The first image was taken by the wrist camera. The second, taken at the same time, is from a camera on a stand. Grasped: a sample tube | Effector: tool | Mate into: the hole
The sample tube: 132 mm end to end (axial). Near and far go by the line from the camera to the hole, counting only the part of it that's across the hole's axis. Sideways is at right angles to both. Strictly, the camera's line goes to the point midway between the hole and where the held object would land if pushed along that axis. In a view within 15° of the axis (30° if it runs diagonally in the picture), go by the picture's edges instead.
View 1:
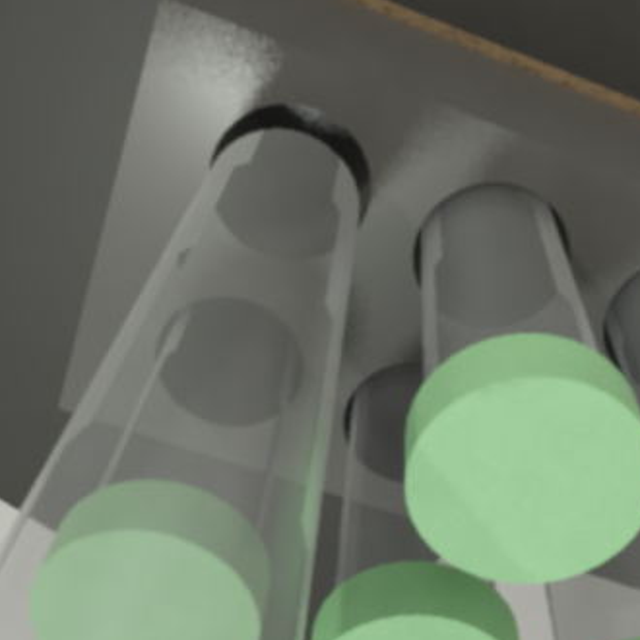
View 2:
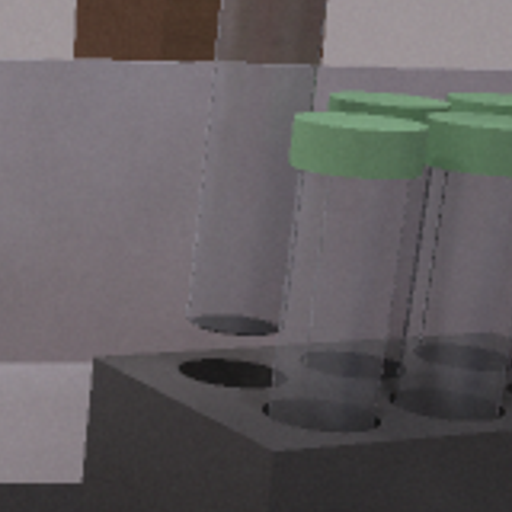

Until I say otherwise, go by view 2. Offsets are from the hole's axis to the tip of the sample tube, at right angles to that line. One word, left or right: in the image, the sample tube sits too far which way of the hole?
left
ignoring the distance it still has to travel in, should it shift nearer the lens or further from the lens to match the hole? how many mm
nearer the lens, 1 mm
